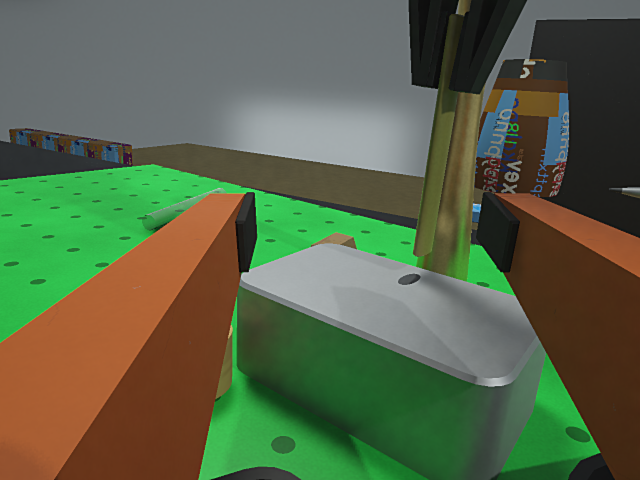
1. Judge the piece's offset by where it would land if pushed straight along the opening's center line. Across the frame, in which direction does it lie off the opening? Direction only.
right
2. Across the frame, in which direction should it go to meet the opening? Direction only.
left
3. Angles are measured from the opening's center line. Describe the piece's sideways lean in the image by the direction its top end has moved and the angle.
Right, 2°
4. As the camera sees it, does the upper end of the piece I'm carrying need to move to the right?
No
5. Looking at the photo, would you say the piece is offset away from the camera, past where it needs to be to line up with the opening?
Yes
